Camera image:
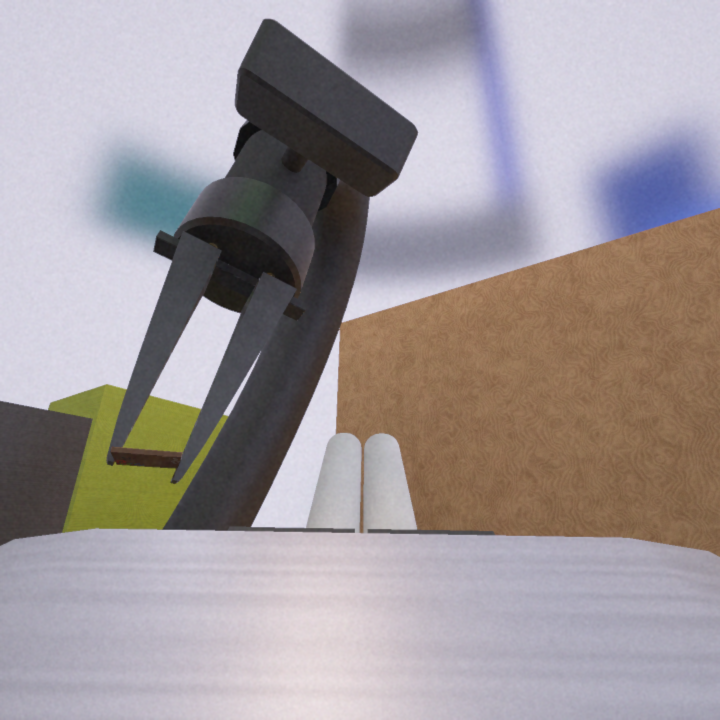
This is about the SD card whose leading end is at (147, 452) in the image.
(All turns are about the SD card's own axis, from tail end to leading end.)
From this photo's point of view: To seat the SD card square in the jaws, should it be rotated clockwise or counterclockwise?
clockwise
